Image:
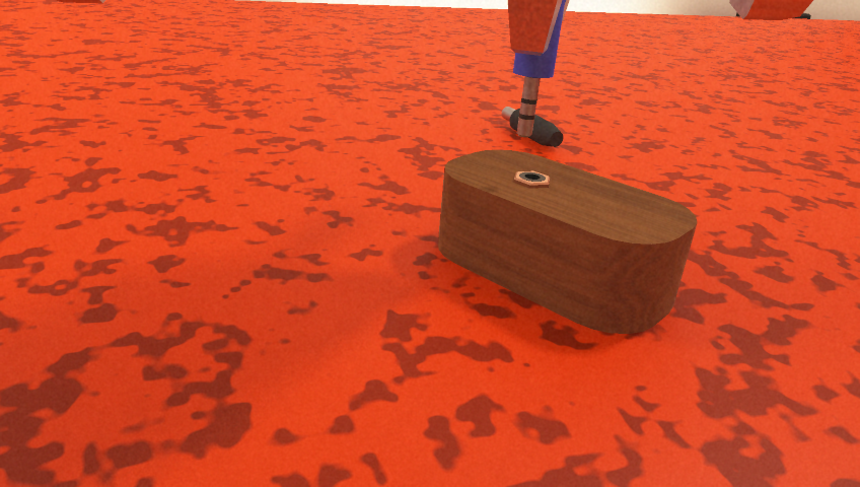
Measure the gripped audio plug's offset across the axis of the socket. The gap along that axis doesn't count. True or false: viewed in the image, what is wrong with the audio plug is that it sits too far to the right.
False
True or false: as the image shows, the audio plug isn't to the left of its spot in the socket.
False
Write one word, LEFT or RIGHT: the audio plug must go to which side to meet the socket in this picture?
RIGHT
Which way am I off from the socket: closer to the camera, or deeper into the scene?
Closer to the camera.
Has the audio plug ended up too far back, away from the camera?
No
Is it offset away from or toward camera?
Toward
